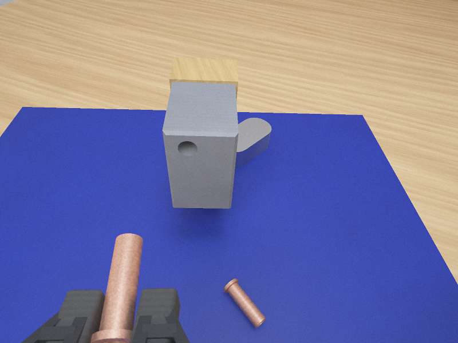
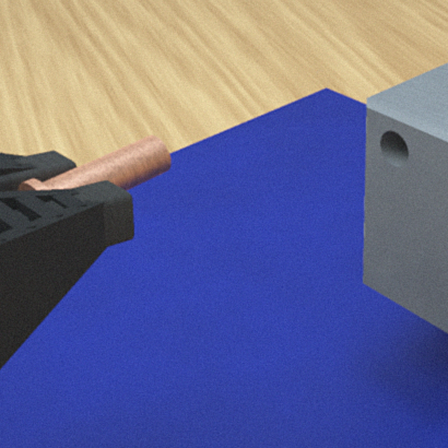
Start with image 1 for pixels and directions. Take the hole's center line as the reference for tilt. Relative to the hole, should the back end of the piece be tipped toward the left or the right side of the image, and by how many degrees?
Toward the left side, 4 degrees

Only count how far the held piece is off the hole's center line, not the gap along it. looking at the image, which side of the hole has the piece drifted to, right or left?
left

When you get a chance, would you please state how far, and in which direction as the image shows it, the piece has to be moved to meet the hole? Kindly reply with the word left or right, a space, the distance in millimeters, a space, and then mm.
right 16.5 mm

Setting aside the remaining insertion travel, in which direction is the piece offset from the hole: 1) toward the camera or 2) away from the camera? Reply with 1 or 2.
1

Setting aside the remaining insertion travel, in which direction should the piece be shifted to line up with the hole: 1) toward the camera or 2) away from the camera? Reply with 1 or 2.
2
